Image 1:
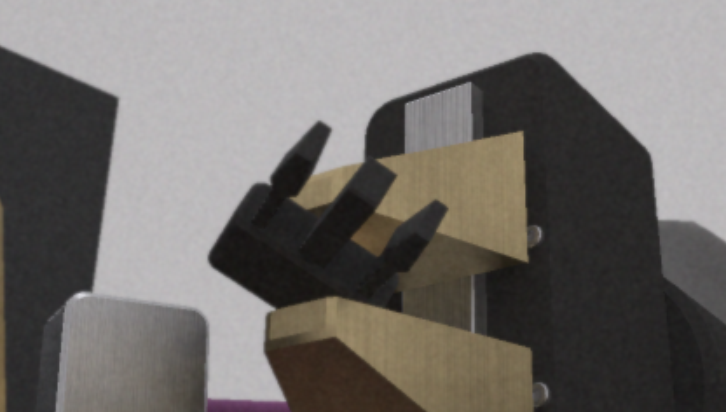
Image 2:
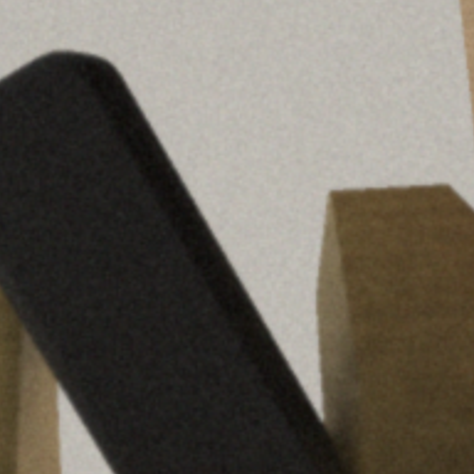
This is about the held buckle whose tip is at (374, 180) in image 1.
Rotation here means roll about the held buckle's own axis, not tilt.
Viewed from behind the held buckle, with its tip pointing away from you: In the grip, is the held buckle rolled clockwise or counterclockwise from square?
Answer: Counterclockwise

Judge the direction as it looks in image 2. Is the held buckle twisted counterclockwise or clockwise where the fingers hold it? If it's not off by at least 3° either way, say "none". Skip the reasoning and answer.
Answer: Counterclockwise

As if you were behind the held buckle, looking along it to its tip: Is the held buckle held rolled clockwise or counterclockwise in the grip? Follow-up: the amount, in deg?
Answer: Counterclockwise, 27°
